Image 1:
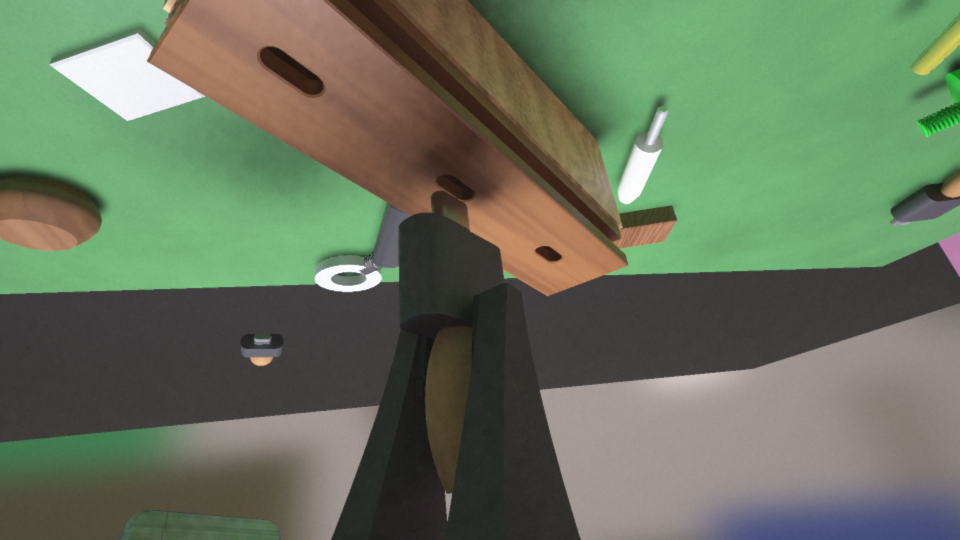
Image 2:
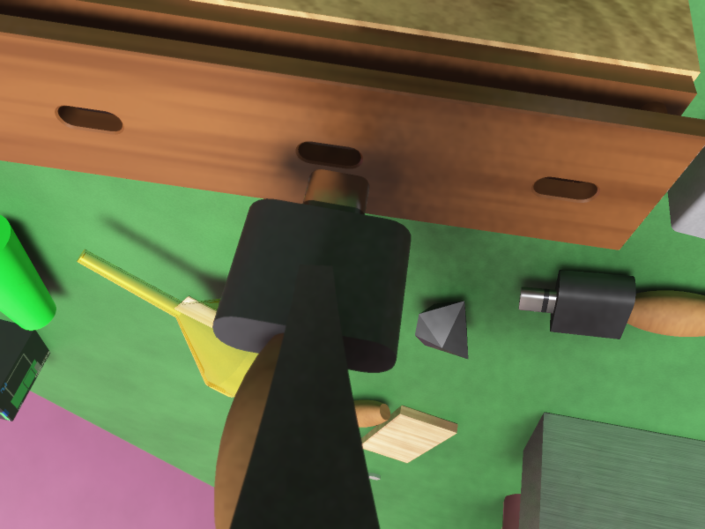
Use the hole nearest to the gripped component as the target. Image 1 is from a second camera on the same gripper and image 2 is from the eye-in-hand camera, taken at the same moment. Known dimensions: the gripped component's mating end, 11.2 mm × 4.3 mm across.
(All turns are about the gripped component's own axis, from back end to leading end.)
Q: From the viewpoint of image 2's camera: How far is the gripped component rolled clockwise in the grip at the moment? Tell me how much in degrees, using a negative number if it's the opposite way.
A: 1

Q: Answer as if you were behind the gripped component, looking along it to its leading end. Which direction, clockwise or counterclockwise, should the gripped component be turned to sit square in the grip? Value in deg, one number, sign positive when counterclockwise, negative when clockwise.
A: 1
